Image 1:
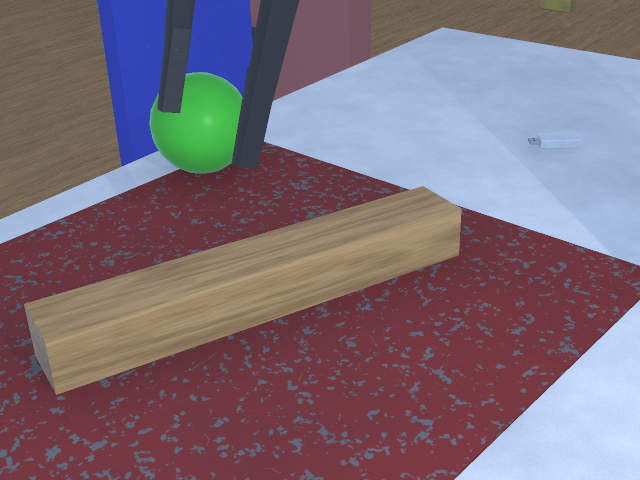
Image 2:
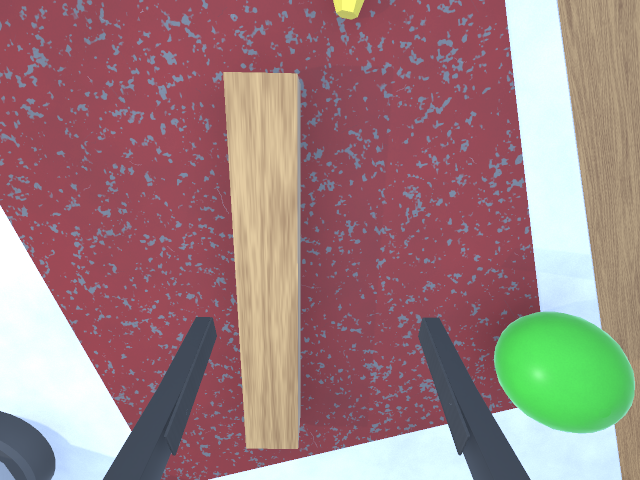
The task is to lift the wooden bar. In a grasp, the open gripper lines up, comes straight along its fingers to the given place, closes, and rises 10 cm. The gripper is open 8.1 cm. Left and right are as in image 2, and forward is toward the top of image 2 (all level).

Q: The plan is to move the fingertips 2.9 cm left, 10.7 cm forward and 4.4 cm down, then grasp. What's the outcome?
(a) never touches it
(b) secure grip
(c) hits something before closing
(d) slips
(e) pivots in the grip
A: a
